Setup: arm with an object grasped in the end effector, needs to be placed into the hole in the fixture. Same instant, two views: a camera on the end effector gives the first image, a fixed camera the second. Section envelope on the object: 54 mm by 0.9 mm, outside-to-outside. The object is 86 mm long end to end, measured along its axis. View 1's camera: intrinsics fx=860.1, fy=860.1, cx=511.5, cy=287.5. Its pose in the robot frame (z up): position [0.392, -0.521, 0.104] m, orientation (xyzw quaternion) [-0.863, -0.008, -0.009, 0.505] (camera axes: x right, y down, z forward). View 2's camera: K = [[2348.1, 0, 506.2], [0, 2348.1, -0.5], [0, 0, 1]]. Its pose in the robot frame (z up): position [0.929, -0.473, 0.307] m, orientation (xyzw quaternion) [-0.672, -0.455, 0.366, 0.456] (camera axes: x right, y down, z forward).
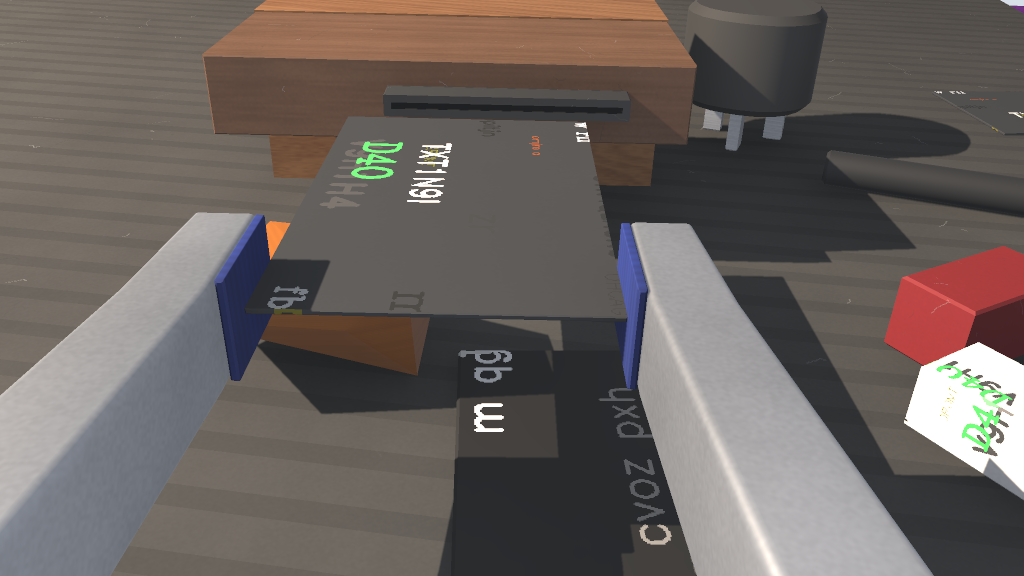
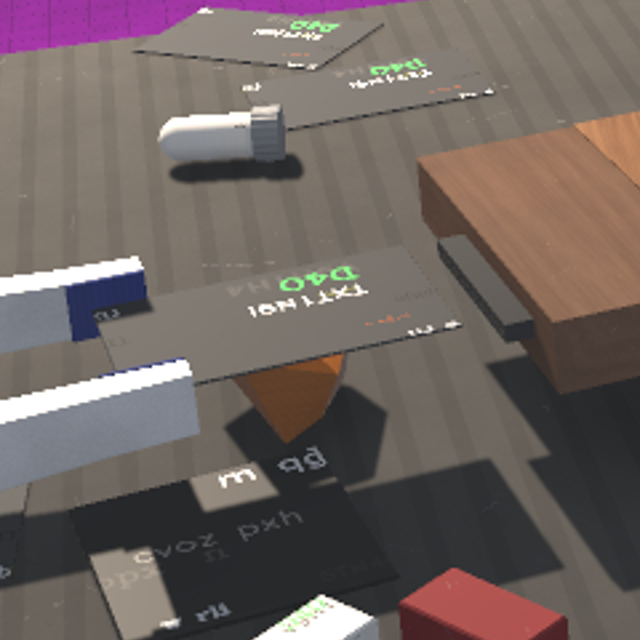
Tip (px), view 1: (467, 120)
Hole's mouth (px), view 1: (506, 108)
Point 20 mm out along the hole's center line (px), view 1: (506, 136)
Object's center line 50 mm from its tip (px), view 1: (452, 210)
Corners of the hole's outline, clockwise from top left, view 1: (394, 102), (619, 107), (619, 114), (394, 108)
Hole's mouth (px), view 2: (470, 289)
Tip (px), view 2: (431, 284)
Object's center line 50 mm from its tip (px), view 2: (246, 324)
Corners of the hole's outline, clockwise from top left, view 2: (440, 248), (502, 327), (502, 333), (440, 253)
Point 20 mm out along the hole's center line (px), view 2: (396, 305)
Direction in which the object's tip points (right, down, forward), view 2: [0.94, -0.17, 0.28]
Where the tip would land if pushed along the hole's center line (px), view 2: (460, 278)
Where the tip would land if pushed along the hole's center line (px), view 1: (468, 110)
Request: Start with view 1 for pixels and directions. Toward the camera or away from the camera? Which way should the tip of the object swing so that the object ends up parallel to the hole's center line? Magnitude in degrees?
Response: 0°
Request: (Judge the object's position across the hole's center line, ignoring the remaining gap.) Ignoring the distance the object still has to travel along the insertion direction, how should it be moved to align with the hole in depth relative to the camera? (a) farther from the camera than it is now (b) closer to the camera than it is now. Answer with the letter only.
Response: b
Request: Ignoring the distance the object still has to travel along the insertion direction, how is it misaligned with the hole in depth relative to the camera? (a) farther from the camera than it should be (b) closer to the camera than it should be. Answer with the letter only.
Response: a
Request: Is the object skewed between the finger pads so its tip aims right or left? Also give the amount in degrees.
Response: 0°
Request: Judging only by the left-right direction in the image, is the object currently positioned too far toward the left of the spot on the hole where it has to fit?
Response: Yes
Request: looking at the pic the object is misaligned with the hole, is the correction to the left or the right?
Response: to the right
